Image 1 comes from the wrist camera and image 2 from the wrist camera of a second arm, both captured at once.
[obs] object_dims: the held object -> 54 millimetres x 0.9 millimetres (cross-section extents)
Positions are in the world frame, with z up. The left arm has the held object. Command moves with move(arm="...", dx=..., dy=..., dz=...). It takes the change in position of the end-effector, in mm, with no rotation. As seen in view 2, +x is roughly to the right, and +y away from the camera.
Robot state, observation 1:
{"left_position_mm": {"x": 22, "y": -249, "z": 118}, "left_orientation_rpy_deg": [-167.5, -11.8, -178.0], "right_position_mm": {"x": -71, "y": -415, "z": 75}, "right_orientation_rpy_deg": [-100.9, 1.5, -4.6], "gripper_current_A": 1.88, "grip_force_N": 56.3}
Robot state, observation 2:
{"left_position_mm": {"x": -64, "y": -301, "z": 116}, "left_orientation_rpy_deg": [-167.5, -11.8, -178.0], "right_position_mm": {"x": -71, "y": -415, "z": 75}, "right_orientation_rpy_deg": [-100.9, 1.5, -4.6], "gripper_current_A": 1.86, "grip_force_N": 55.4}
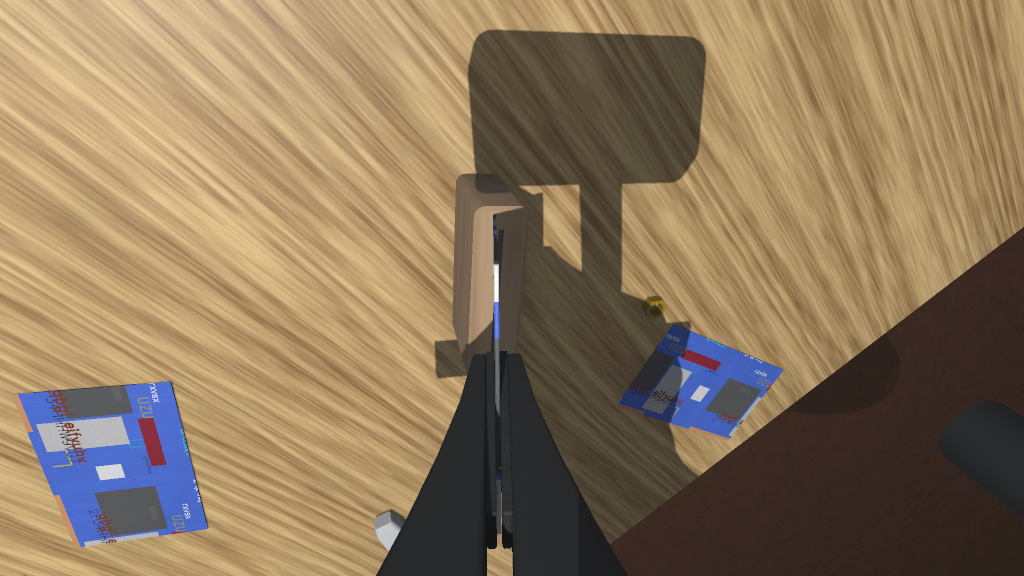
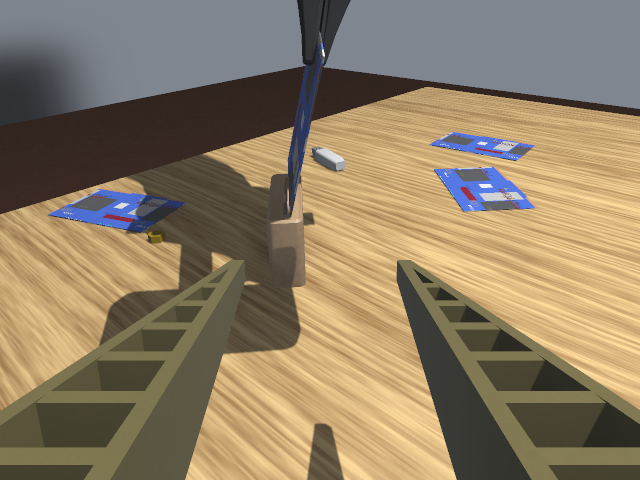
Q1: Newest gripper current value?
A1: 1.86 A
